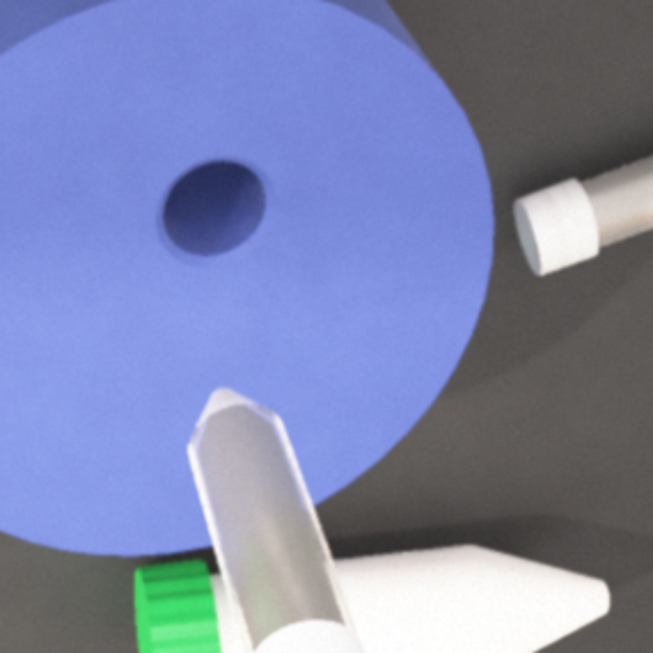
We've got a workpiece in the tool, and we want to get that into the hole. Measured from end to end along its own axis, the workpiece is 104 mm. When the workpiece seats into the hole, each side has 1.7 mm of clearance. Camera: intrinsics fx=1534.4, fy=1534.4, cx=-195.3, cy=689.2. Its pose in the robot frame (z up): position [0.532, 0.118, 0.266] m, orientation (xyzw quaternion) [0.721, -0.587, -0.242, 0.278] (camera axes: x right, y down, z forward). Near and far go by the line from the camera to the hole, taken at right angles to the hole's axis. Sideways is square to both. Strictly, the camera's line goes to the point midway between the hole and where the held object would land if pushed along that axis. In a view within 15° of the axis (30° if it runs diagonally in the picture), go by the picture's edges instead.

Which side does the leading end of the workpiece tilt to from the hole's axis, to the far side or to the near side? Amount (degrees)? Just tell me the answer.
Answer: 0 degrees
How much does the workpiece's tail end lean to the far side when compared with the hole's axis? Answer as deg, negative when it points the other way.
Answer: 0
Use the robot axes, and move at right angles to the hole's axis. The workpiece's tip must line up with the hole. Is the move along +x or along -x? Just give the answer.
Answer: +x
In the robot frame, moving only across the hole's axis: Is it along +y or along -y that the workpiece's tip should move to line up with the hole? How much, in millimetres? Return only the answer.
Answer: -y, 5.0 mm
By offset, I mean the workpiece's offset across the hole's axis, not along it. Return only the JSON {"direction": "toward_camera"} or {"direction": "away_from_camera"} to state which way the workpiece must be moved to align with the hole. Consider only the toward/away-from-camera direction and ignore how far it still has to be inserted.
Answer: {"direction": "toward_camera"}
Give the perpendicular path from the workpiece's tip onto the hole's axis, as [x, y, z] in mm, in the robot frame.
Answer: [5.2, -5.0, 0.0]
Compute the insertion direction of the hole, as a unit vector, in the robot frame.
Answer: [0.00, 0.00, -1.00]
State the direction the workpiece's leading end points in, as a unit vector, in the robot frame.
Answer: [0.00, 0.00, -1.00]
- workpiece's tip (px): (222, 397)
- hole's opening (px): (215, 213)
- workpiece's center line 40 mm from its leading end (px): (284, 593)
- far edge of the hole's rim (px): (229, 255)
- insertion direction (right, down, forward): [0.02, -0.68, 0.73]
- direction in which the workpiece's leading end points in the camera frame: [0.02, -0.68, 0.73]
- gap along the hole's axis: 44.0 mm
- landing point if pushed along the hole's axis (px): (171, 238)
